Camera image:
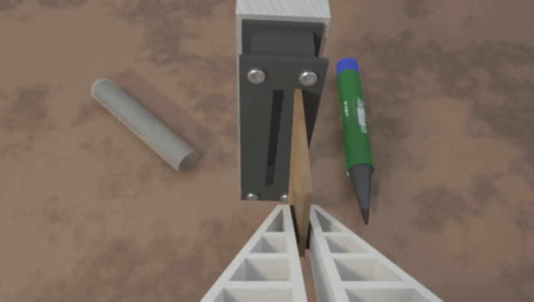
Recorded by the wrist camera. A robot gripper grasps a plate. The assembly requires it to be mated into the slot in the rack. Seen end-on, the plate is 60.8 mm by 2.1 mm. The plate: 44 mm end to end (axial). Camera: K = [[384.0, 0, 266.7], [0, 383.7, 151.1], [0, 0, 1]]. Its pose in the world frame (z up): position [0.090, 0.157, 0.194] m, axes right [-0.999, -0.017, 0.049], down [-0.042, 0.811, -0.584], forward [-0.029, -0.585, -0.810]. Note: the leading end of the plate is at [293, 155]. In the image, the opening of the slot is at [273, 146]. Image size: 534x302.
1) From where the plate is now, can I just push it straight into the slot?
No. Tilt the plate's tail end 11° further from the camera, pivoting on its leading end. Roll it 3° clockwise, as seen from its tail end. Move the plate 7.7 mm to the left and 1.9 mm further from the camera. Then slide it straight in.
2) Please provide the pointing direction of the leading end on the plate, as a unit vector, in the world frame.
[0.01, -0.98, -0.19]
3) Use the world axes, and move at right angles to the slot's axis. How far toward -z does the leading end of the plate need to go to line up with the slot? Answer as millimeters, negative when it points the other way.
2.6
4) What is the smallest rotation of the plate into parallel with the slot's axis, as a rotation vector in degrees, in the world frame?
[-11, 0, 0]
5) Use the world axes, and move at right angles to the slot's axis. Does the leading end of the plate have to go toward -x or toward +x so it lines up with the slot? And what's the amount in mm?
7.5 mm +x
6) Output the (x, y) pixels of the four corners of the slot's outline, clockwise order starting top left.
[273, 89], [285, 89], [273, 187], [264, 187]
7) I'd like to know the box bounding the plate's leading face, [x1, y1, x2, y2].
[287, 89, 301, 205]
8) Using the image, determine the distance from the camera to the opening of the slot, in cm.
15.0 cm
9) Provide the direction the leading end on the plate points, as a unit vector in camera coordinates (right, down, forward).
[0.00, -0.68, 0.73]
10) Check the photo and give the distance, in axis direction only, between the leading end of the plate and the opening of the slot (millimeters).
5.9
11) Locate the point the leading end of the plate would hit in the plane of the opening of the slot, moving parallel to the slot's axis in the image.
[293, 143]
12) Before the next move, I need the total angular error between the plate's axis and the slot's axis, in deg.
11
